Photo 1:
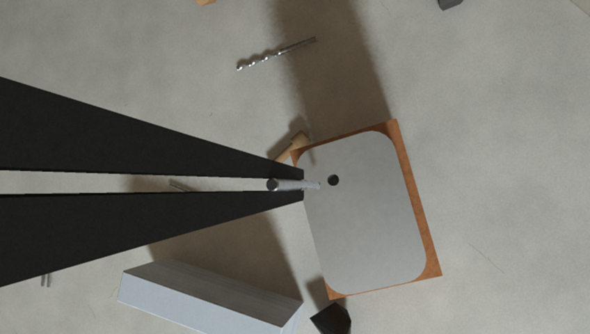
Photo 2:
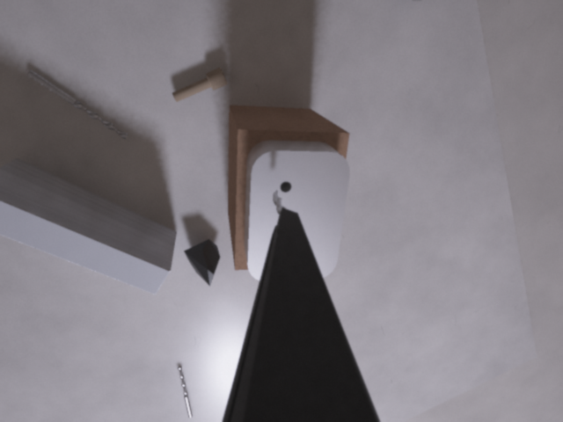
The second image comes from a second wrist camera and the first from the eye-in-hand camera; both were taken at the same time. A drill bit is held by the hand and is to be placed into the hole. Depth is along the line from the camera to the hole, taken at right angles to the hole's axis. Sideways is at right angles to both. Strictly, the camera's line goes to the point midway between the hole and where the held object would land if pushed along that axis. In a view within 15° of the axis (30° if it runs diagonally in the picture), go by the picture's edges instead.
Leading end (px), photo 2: (275, 194)
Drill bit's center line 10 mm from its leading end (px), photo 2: (279, 203)
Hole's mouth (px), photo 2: (285, 187)
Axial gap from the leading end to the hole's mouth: 6 mm
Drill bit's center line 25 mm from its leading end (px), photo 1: (300, 184)
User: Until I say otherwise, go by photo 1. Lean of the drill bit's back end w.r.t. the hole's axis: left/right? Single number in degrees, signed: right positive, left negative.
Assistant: -1
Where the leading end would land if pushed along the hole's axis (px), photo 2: (272, 188)
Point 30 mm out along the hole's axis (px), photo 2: (303, 218)
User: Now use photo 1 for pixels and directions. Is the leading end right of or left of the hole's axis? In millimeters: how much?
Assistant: 5 mm left
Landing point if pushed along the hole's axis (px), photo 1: (320, 185)
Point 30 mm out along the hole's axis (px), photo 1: (318, 178)
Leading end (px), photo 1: (317, 185)
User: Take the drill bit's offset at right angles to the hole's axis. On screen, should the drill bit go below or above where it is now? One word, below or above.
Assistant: above
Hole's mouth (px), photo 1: (333, 179)
